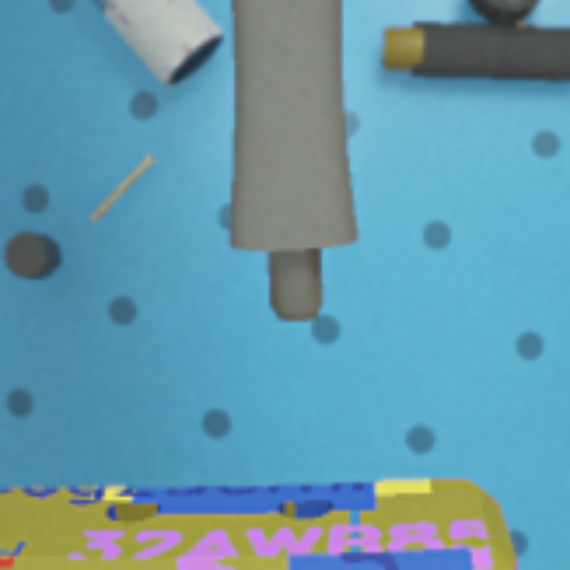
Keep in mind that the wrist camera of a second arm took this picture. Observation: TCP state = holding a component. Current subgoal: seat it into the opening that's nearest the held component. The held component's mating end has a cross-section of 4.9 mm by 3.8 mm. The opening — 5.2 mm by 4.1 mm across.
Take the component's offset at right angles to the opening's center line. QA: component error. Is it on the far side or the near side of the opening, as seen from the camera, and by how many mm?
Far side, 4 mm
